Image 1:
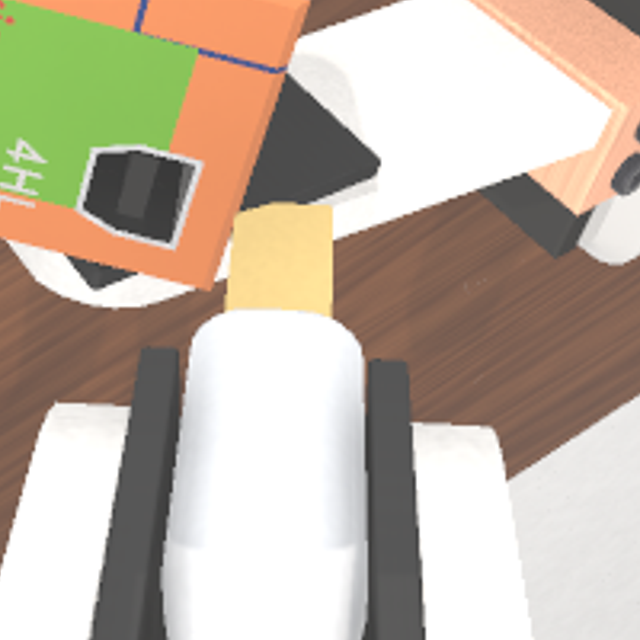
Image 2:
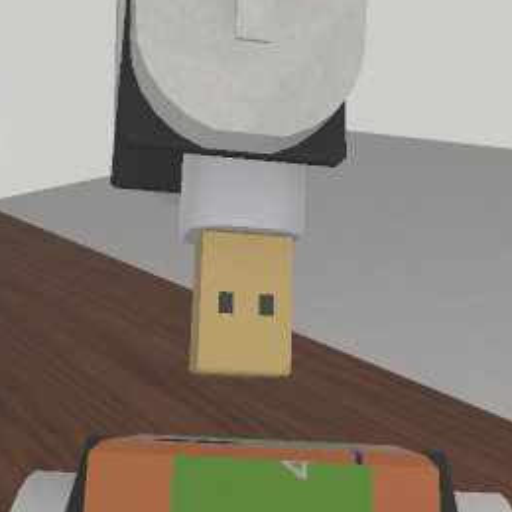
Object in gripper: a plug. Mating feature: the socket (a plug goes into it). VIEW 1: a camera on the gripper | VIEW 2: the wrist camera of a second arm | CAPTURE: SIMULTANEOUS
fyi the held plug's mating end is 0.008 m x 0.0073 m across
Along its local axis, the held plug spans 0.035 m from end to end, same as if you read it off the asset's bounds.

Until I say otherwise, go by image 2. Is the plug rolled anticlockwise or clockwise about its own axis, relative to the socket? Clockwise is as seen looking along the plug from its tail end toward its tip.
Anticlockwise

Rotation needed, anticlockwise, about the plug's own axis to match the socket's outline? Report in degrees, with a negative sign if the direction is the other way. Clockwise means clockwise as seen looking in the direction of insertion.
-15

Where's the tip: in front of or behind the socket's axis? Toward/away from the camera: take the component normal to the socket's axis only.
In front

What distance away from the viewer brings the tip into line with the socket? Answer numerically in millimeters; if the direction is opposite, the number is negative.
11.7

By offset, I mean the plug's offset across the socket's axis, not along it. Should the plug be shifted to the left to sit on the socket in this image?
Yes

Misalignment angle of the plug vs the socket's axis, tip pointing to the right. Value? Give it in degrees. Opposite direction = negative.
0
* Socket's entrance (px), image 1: x=136, y=193
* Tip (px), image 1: x=282, y=242
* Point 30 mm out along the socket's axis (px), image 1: x=68, y=521
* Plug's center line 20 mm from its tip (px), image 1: x=271, y=466
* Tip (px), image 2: x=235, y=374
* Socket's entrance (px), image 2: x=199, y=441
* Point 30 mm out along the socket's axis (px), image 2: x=212, y=151
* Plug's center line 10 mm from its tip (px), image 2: x=238, y=260
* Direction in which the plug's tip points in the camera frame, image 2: [-0.04, 0.94, -0.34]
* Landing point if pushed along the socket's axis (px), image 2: x=233, y=448
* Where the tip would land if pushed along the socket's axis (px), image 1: x=285, y=190
